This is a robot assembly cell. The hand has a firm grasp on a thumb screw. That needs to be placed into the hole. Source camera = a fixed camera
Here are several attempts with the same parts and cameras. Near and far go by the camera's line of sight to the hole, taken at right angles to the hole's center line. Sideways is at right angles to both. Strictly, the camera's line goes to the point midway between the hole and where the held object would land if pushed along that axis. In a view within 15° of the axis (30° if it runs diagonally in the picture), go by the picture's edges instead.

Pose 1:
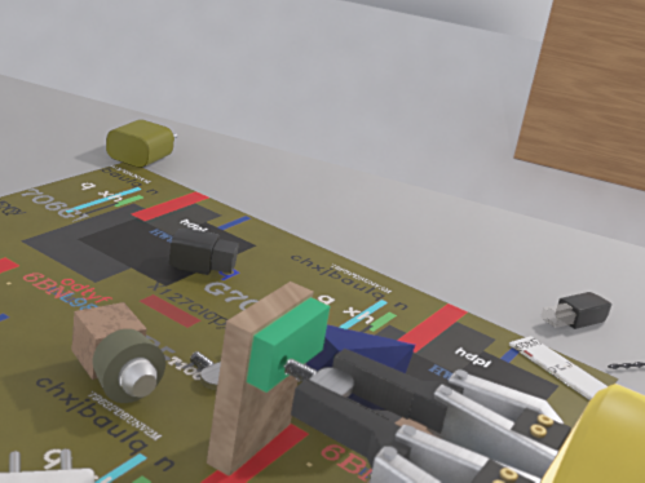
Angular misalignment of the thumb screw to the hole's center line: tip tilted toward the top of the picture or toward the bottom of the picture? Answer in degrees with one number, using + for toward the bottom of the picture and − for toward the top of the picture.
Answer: 0

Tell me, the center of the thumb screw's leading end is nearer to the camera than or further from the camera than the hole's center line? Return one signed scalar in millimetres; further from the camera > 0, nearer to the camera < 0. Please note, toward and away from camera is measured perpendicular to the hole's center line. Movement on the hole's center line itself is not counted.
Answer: 0.0

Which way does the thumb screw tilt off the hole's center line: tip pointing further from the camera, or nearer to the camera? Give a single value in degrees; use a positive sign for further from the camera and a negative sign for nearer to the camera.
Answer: 0
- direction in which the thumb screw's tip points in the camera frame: [-0.82, -0.31, 0.48]
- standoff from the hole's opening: 2.5 mm

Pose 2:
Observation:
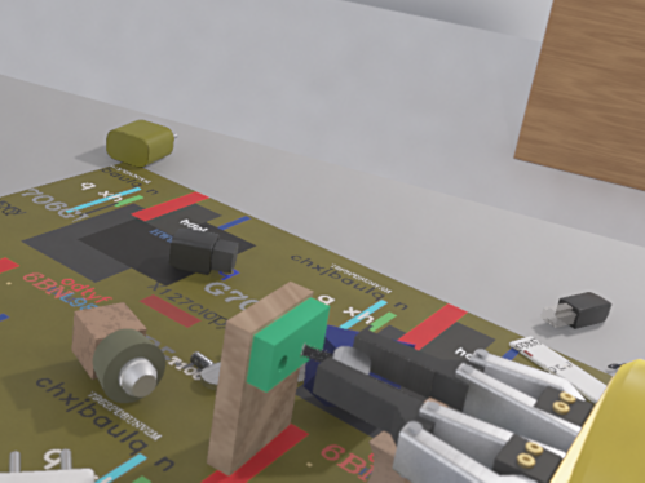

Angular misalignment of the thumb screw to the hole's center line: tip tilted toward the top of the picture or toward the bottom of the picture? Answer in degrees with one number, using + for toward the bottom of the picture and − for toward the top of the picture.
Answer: 7

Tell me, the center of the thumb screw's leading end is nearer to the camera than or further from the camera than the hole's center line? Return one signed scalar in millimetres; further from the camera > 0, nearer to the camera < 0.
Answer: -6.0

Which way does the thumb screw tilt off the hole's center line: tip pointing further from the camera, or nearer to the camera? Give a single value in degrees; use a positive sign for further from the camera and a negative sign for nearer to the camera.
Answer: -21
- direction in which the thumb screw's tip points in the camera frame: [-0.94, -0.30, 0.12]
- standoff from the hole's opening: 7.5 mm

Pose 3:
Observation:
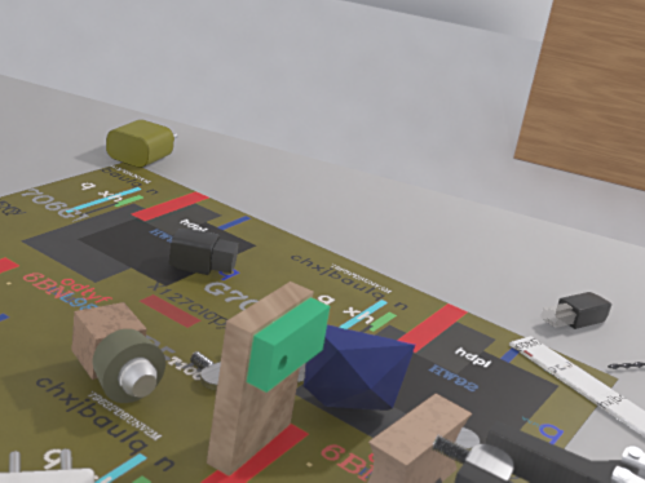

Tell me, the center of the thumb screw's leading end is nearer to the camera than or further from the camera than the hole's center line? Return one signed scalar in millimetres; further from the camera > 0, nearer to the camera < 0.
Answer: -10.6

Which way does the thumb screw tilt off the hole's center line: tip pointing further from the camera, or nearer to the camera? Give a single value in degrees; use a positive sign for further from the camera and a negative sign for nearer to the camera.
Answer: -6
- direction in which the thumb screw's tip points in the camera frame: [-0.86, -0.34, 0.39]
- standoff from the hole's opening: 67.1 mm

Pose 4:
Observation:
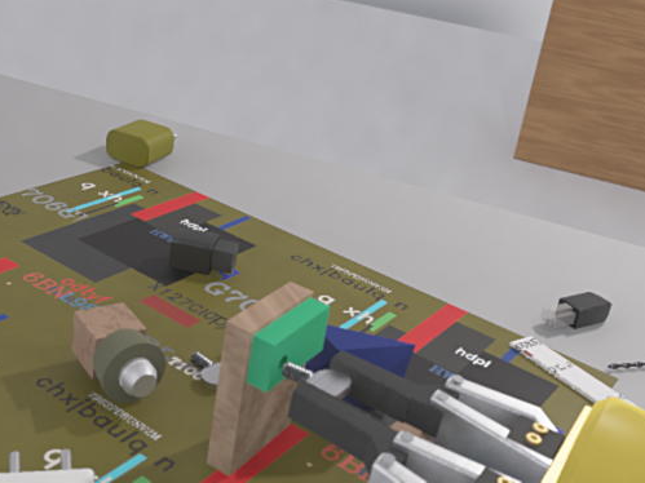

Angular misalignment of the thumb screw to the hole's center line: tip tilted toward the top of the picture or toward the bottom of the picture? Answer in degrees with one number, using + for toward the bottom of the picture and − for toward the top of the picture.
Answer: 3

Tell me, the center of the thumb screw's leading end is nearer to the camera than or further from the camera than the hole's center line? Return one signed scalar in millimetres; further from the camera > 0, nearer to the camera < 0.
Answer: 1.7

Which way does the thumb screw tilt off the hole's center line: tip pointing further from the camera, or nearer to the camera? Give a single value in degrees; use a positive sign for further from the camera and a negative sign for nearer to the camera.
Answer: 4
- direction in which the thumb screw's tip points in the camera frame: [-0.81, -0.24, 0.53]
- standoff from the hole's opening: 1.5 mm

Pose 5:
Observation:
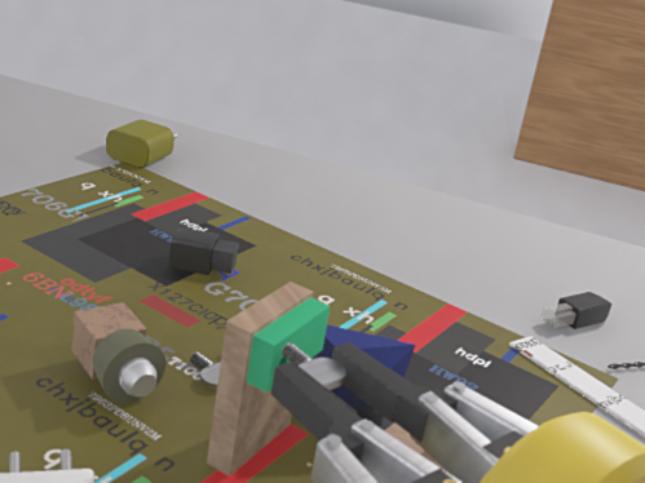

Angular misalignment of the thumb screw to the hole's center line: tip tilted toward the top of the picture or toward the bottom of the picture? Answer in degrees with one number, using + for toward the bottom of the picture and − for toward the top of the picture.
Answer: -10

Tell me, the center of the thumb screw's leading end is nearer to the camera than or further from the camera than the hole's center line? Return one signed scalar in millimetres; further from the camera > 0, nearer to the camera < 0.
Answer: -3.8

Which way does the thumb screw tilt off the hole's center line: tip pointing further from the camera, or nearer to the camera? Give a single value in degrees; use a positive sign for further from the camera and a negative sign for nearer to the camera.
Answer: 14
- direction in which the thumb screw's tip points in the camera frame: [-0.62, -0.37, 0.70]
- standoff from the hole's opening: 1.0 mm

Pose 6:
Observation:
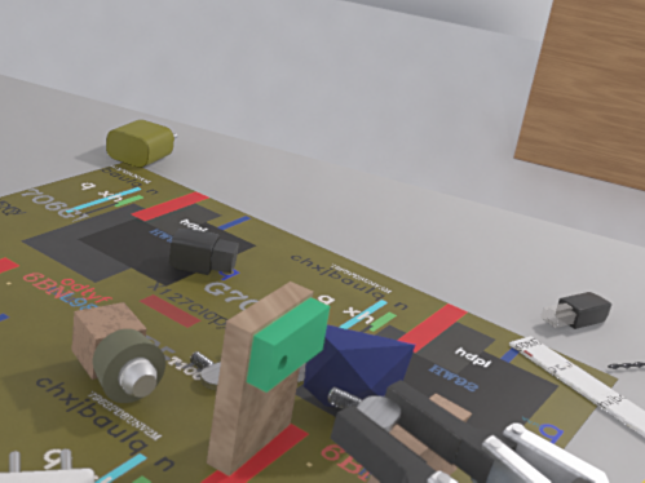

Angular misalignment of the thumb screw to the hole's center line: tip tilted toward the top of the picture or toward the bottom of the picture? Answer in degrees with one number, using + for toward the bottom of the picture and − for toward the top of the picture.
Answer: 2

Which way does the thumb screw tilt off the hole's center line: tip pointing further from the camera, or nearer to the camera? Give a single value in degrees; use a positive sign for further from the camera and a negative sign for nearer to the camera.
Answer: -1
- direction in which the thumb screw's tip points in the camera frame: [-0.84, -0.29, 0.46]
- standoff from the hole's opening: 22.9 mm

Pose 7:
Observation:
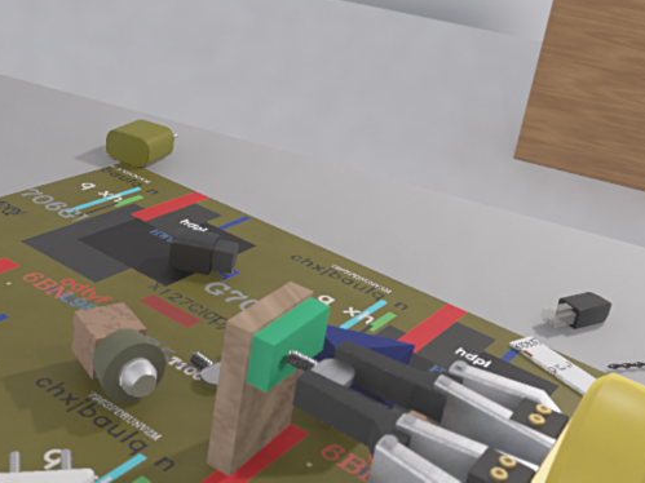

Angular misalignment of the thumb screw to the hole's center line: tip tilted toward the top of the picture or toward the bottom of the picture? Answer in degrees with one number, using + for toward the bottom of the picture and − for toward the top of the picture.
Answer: 0

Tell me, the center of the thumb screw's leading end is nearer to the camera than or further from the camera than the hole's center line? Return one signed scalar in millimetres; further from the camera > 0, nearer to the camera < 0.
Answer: 3.4

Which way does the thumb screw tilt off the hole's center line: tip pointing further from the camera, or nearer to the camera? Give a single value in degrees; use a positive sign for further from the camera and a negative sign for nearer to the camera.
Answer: 0
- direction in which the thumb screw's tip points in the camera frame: [-0.82, -0.31, 0.48]
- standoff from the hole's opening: 0.2 mm

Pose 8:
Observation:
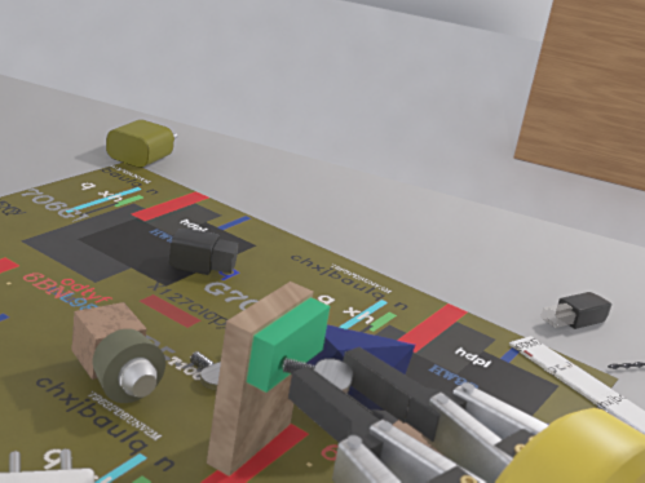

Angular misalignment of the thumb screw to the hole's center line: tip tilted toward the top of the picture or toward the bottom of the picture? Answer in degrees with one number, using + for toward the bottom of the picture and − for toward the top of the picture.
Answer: 10

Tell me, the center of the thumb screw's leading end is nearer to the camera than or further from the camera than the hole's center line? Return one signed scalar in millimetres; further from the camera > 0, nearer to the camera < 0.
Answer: -0.1

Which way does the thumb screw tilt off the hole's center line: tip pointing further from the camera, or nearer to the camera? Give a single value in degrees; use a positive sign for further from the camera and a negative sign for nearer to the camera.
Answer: -15
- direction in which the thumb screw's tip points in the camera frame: [-0.95, -0.23, 0.20]
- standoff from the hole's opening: 1.0 mm
